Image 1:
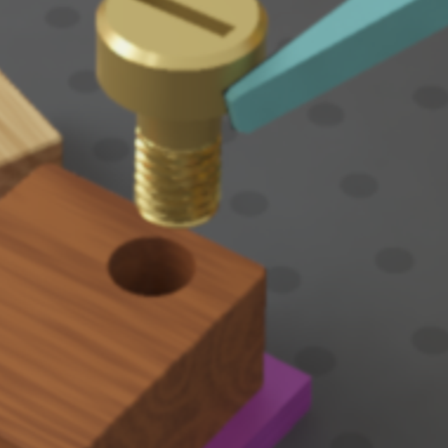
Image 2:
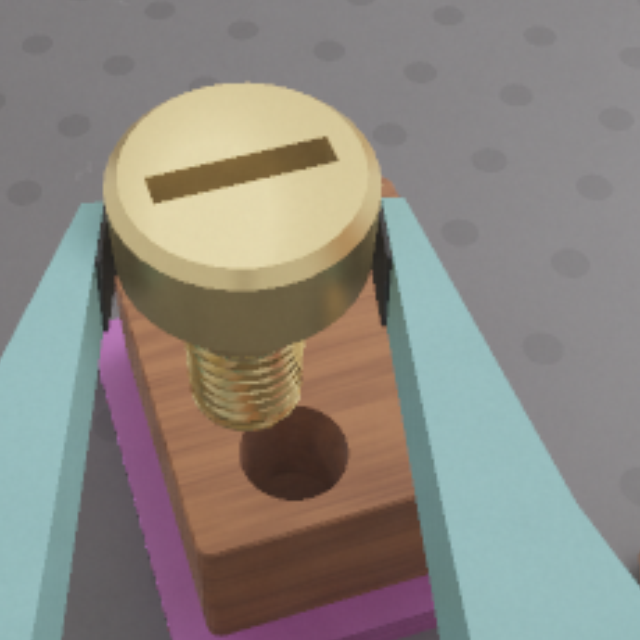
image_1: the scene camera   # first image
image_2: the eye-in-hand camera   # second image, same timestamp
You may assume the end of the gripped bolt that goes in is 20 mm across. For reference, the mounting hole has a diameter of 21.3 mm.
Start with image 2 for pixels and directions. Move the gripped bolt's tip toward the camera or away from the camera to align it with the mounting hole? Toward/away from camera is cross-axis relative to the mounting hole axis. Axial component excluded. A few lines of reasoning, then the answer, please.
Image 2: lower end at [245, 385], mounting hole at [293, 451]
Image 1: lower end at [177, 204], mounting hole at [151, 266]
Let g be the gap along the axis, d the offset away from image 2's camera, and s the offset to the right in image 2
s ≈ -8.5 mm
In image 2 it looks 11.5 mm out along the axis: 0.51 g + 0.86 d + 0.03 s = 11.5
In image 1 it looks 14.4 mm out along the axis: 0.73 g - 0.41 d + 0.54 s = 14.4
Solving: g = 25.3 mm, d = -1.3 mm
Answer: away

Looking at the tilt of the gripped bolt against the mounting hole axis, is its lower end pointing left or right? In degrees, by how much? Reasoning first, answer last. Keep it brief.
Lower end at [245, 385]
50 mm back along its center line: [242, 193]
If it were straight, that would be at [233, 183]
The difference has a component of 8.4 px right
At about 7.19 px/mm, that's 8.4 / 7.19 = 1.2 mm
Its upper end leans asin(1.2 / 50) = 1° that way, so its lower end points left
Answer: left, 1 degree

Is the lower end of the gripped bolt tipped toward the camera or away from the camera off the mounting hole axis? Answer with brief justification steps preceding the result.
Lower end at [245, 385]
50 mm back along its center line: [242, 193]
If it were straight, that would be at [233, 183]
The difference has a component of 9.7 px toward the camera
At about 5.18 px/mm, that's 9.7 / 5.18 = 1.9 mm
Its upper end leans asin(1.9 / 50) = 2° that way, so its lower end points away from the camera
Answer: away
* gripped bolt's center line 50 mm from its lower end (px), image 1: [181, 29]
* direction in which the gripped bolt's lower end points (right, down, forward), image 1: [0.02, 0.82, 0.57]
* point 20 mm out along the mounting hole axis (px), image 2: [293, 394]
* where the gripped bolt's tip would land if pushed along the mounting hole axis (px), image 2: [249, 458]
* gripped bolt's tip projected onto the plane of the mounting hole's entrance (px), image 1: [177, 283]
